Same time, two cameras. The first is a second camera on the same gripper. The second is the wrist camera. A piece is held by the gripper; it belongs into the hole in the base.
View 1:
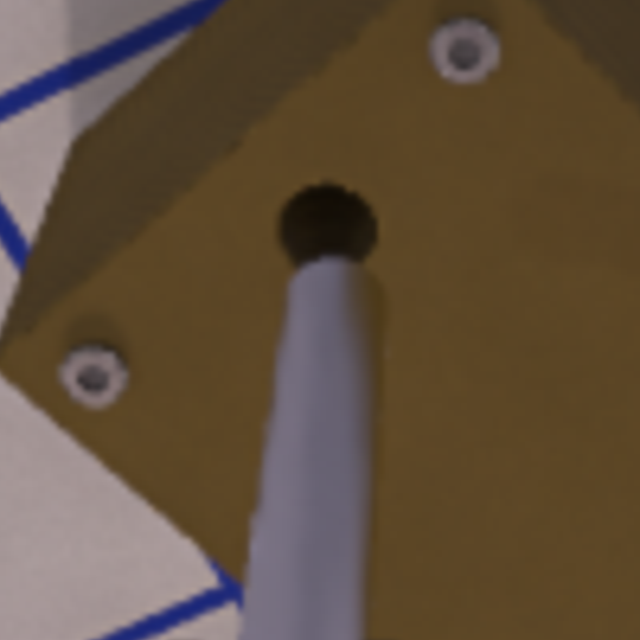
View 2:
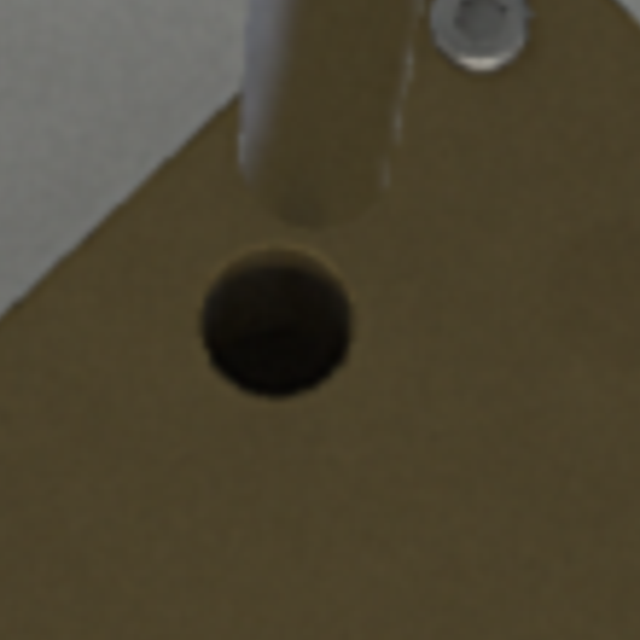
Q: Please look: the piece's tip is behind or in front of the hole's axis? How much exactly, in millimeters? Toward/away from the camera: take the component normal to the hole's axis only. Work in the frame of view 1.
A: In front, 3.7 mm
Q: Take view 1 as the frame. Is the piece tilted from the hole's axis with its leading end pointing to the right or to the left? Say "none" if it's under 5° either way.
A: none
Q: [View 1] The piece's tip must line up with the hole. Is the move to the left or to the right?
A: Left
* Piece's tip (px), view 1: (335, 305)
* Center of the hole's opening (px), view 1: (327, 230)
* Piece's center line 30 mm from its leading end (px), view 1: (310, 575)
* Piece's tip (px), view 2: (316, 153)
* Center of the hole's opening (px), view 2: (277, 321)
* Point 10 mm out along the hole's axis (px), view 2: (278, 275)
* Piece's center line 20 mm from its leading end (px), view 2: (330, 33)
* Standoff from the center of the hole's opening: 18.1 mm
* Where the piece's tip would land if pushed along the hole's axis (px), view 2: (311, 245)
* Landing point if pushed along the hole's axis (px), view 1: (350, 184)
